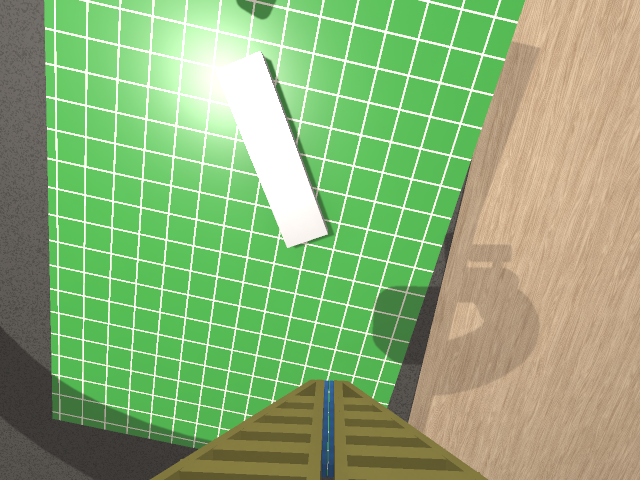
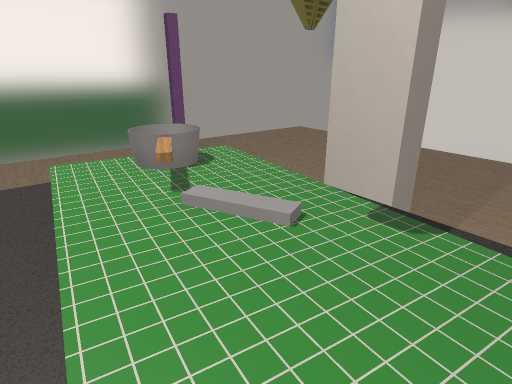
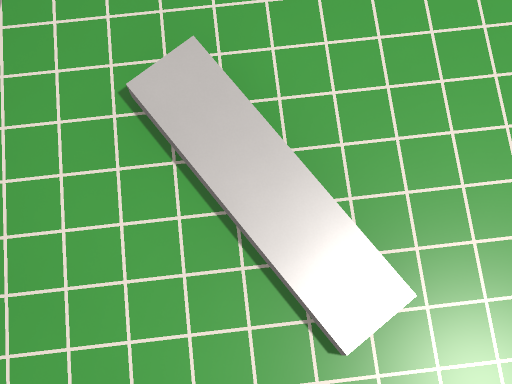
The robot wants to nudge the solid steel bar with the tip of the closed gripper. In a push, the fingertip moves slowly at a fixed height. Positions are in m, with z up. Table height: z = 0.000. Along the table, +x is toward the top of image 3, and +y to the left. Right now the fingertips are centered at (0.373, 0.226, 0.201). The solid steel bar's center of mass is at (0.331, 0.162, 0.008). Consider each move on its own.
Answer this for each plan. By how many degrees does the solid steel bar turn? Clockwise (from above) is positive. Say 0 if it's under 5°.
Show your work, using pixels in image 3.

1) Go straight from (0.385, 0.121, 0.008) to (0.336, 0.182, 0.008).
Center of mass: (265, 189)
Path: (354, 75) to (219, 178)
Looking along the push, its line passes 0.016 m right of the center of mass.
Pushing on the right turns it counterclockwise.
Answer: -30

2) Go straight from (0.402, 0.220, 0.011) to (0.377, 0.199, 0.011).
Center of mass: (265, 189)
Path: (138, 36) to (181, 87)
Looking along the push, its line passes 0.001 m left of the center of mass.
That leaves almost no lever to turn it.
Answer: 0

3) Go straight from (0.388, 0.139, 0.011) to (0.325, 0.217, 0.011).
Center of mass: (265, 189)
Path: (316, 66) to (137, 201)
Looking along the push, its line passes 0.029 m right of the center of mass.
Pushing on the right turns it counterclockwise.
Answer: -47

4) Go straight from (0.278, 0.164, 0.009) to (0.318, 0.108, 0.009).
Center of mass: (265, 189)
Path: (260, 313) to (391, 218)
Looking along the push, its line passes 0.042 m right of the center of mass.
Pushing on the right turns it counterclockwise.
Answer: -39

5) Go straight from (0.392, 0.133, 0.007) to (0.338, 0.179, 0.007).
Center of mass: (265, 189)
Path: (327, 61) to (227, 174)
Looking along the push, its line passes 0.017 m right of the center of mass.
Pushing on the right turns it counterclockwise.
Answer: -26
